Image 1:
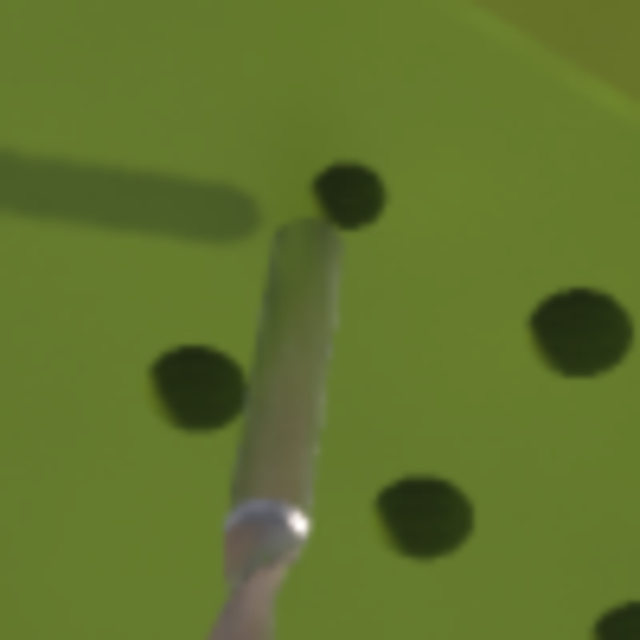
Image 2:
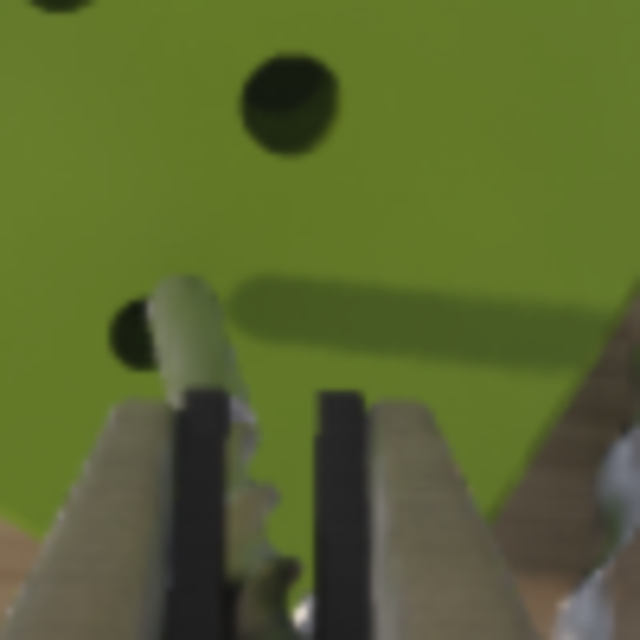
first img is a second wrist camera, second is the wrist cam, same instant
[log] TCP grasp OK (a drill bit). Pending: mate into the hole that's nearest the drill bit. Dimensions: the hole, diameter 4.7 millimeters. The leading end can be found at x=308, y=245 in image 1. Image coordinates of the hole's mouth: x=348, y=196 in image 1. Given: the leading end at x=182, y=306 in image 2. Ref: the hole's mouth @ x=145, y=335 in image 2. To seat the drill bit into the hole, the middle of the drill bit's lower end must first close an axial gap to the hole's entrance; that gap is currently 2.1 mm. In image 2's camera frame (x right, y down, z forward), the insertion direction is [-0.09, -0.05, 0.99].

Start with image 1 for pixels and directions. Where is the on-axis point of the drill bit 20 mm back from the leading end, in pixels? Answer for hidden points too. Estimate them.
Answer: x=280, y=438
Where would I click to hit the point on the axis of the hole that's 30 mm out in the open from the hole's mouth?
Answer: x=327, y=494
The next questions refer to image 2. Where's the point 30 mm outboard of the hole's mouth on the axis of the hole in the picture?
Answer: x=158, y=475
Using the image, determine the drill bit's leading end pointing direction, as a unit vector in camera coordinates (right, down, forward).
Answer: [-0.12, -0.05, 0.99]
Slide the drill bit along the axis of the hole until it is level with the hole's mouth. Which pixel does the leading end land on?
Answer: x=181, y=298
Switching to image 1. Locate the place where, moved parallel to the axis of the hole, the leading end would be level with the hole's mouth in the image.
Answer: x=310, y=227
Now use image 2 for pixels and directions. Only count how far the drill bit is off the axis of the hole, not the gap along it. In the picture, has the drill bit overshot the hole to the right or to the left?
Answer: It has overshot to the right.
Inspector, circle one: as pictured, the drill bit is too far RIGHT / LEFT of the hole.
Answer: Right
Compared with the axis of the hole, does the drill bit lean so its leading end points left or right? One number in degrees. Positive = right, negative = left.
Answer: -2
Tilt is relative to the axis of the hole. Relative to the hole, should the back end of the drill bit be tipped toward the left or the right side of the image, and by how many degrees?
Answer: Toward the left side, 2 degrees
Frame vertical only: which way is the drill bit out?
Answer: Toward the top
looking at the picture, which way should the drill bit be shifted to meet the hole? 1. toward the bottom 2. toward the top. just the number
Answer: 1
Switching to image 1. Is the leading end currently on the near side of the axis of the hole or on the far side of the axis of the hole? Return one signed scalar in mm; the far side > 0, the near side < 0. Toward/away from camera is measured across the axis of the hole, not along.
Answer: 2
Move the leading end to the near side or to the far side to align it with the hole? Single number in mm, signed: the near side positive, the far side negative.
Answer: 2
